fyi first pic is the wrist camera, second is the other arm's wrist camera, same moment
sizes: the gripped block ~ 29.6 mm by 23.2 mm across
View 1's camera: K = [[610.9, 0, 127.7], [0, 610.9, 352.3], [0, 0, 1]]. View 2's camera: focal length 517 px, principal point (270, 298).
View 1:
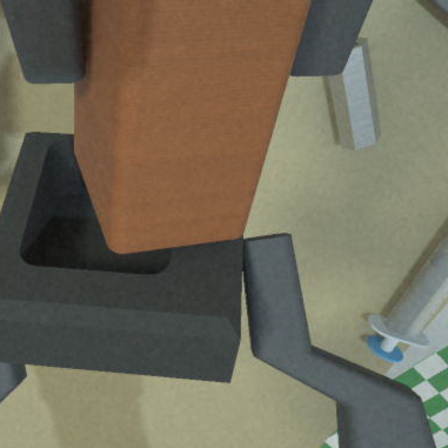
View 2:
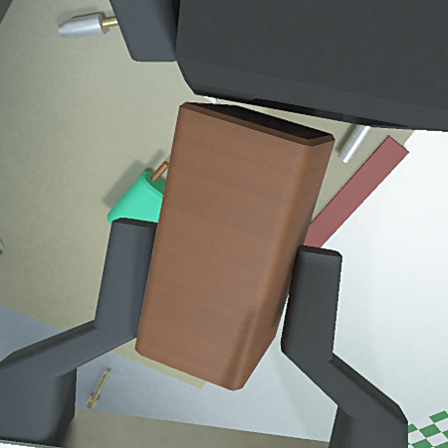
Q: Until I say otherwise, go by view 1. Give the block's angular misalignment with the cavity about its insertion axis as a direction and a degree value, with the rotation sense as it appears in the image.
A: anticlockwise 22 deg
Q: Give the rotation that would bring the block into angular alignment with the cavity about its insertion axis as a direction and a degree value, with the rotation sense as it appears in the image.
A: clockwise 22 deg
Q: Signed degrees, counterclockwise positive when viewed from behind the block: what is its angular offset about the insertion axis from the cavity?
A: +22
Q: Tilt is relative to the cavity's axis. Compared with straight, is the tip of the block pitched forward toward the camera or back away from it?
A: The tip is pitched forward toward the camera.
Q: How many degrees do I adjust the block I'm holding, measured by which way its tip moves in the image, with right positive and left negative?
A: 5°
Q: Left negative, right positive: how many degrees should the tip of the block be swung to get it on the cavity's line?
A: 5°
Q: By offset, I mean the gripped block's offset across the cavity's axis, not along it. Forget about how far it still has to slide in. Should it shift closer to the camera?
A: No
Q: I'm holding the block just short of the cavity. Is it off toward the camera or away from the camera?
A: It's off toward the camera.
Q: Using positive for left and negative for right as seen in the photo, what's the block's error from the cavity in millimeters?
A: -8.8 mm
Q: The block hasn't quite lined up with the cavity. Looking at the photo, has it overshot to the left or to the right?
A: It has overshot to the right.
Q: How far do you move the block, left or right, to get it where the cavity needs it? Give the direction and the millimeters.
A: 8.8 mm left
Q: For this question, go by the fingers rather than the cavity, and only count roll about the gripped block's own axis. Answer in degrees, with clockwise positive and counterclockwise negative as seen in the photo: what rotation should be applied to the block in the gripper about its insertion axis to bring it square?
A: +15°
